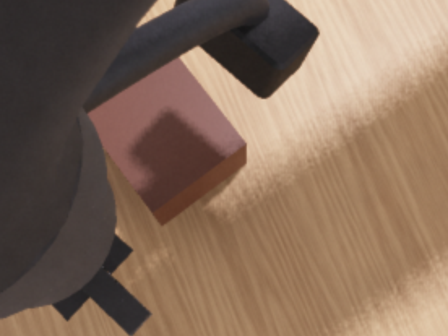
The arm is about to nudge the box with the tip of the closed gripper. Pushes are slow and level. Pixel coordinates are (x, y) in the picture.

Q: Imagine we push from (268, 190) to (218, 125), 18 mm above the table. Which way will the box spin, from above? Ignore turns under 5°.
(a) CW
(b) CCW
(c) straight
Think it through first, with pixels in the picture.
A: In the picture, it goes mostly up.
The center of mass is at (164, 137).
The push's line passes right of the center of mass.
Pushing up, right of the center of mass, turns it counterclockwise.
Answer: b
